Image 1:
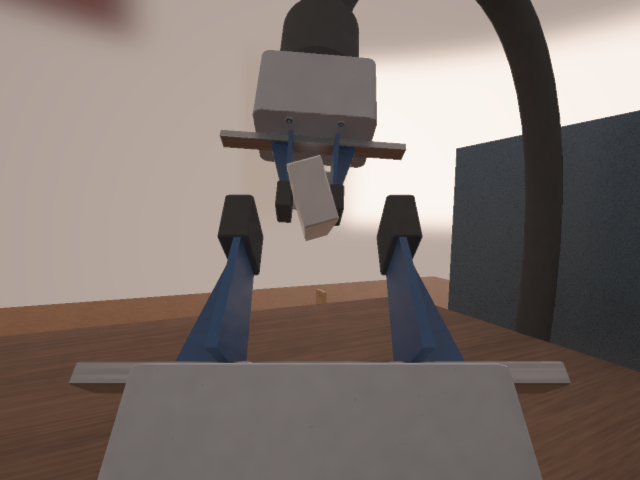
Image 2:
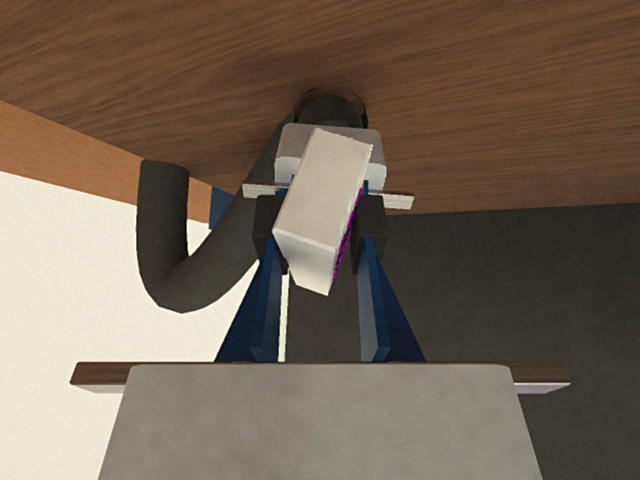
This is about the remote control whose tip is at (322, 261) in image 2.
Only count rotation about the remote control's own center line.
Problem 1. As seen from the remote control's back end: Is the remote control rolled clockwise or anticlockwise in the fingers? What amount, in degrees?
Clockwise, 20 deg

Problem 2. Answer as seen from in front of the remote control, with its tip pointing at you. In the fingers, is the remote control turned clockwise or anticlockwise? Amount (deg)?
Anticlockwise, 20 deg

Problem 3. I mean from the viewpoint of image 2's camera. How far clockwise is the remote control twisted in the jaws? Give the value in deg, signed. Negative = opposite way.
20
